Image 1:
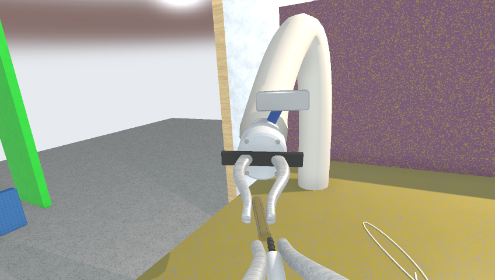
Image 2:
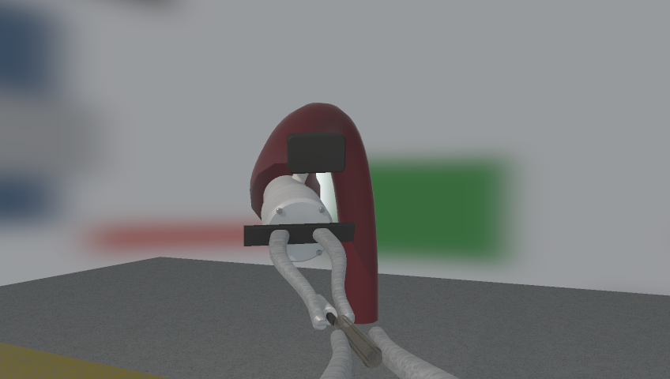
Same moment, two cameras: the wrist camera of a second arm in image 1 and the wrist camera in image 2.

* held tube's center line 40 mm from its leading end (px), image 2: (367, 351)
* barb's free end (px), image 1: (270, 238)
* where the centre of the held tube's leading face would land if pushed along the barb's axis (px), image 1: (265, 239)
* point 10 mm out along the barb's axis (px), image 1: (268, 228)

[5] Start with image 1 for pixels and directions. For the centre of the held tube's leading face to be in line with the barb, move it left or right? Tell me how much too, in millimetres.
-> right, 3 mm

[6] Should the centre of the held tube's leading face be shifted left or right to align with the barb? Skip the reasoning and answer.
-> right
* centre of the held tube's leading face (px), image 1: (264, 236)
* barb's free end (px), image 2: (335, 322)

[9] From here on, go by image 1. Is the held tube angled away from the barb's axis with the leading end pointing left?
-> no

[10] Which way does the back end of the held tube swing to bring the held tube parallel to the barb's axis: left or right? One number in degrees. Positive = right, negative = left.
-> 3
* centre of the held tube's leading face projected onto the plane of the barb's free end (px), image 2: (340, 322)

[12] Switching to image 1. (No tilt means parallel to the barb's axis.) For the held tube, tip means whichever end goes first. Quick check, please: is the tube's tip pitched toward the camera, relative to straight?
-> Yes

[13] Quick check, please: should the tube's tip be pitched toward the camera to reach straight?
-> No
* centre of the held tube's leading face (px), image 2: (341, 323)
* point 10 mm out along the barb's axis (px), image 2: (339, 327)
